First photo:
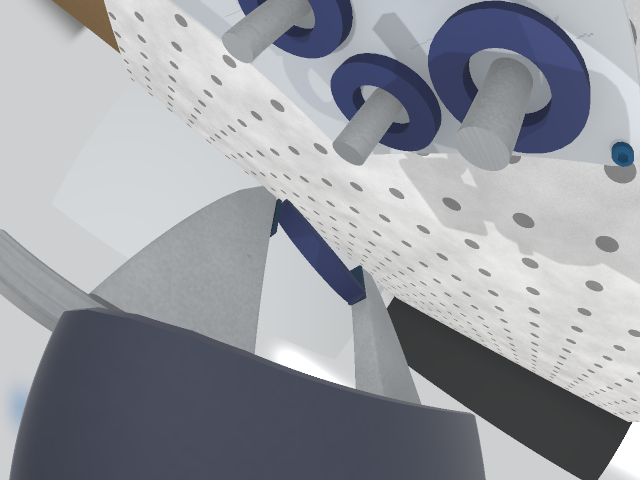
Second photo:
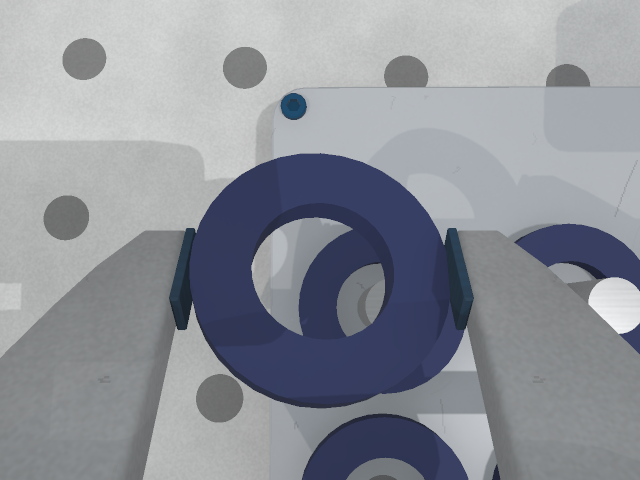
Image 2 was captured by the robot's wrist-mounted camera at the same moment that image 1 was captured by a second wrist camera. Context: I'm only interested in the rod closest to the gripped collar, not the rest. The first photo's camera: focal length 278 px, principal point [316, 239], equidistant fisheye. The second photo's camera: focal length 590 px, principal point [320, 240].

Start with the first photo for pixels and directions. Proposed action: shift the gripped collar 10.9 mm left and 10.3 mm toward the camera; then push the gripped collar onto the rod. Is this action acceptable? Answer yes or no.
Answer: No. Swing the gripped collar's back end 15 degrees right and 9 degrees toward the camera, pivoting on its leading end. Then make that move, and push it straight on.
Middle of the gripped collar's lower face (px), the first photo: [326, 245]
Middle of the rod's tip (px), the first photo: [347, 153]
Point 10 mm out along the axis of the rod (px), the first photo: [329, 179]
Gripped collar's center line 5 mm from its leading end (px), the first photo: [314, 255]
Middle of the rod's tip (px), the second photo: [393, 306]
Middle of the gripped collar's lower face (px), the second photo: [318, 279]
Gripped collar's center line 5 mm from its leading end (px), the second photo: [323, 269]
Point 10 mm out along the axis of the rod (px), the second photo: [400, 305]
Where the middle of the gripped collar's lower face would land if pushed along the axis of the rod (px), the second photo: [318, 287]
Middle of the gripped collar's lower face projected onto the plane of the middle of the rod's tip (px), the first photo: [369, 183]
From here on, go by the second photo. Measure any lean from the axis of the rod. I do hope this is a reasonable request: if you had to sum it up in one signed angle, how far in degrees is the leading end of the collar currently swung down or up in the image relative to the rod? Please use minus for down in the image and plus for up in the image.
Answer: -15°
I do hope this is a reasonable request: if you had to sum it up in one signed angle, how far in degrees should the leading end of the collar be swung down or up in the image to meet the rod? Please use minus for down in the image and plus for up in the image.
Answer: +15°
